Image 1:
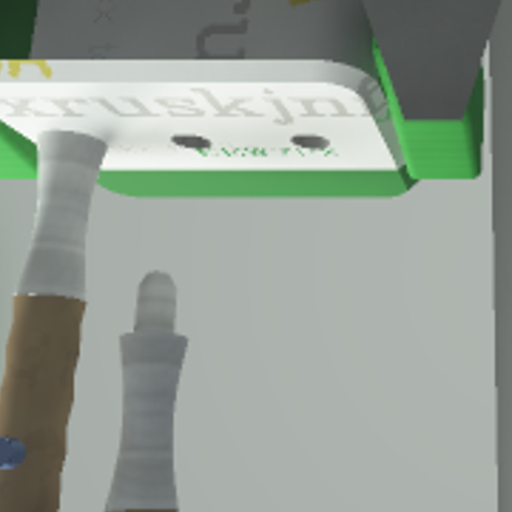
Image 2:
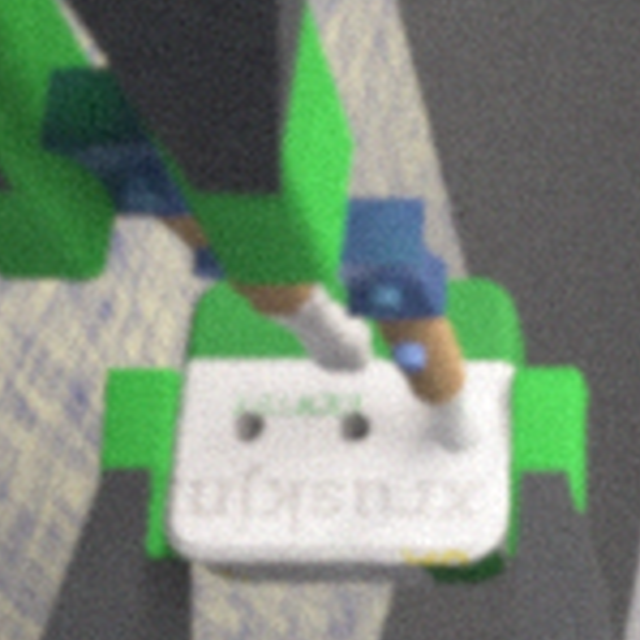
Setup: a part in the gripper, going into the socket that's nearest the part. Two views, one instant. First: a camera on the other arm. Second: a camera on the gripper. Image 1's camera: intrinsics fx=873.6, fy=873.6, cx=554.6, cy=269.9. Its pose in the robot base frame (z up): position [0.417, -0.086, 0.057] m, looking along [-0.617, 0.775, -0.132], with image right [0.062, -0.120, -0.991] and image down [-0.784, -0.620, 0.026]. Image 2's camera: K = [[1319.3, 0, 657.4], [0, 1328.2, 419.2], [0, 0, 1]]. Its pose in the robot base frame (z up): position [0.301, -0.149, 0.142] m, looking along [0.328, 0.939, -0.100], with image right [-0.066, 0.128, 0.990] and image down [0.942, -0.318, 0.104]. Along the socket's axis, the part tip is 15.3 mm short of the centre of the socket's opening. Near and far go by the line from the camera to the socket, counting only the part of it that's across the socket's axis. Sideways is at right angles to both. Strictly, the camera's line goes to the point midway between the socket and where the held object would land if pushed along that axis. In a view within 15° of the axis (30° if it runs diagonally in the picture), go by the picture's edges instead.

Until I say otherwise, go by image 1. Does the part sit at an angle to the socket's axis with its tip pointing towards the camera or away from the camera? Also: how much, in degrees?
Away, 5°
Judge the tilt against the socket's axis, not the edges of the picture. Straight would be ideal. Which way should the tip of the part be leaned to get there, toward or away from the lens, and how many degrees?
Toward the lens, 5°
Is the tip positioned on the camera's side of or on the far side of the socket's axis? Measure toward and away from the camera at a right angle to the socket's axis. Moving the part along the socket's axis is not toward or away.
Far side
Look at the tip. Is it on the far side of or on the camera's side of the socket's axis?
Far side
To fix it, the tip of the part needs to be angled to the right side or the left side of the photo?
It needs to be angled to the right side.
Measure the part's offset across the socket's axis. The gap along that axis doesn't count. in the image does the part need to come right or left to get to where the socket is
right
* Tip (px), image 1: (158, 274)
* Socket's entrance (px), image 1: (191, 141)
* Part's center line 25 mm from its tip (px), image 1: (142, 492)
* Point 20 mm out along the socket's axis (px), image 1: (174, 308)
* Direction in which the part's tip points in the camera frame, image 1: [-0.07, -0.95, 0.31]
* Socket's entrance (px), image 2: (354, 427)
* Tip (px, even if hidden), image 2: (358, 363)
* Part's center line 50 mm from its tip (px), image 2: (185, 189)
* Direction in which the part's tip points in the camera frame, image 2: [0.08, 0.25, 0.96]
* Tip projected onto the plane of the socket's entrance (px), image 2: (383, 404)
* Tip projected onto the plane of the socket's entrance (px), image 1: (172, 151)
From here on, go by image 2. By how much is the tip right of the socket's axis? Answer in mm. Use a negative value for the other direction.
4
